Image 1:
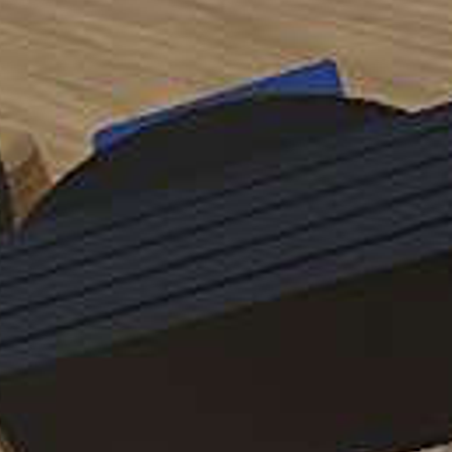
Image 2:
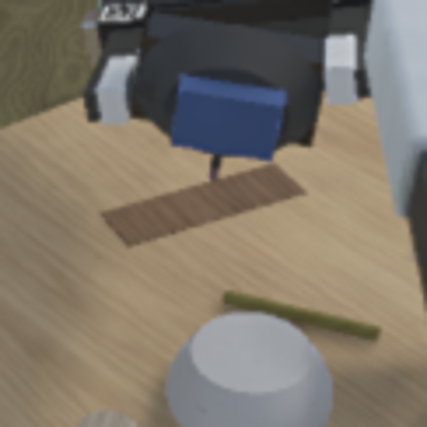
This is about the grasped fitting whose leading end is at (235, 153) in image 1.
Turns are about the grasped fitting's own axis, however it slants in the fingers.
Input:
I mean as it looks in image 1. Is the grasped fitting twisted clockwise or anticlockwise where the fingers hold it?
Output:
anticlockwise
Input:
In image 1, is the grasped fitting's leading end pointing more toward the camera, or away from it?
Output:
away
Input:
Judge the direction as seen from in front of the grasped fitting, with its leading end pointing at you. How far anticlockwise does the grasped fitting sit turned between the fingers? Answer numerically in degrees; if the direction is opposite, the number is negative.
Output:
-18
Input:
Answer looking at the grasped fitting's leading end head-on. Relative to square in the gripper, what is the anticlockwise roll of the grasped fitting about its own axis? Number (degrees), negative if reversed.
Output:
-18
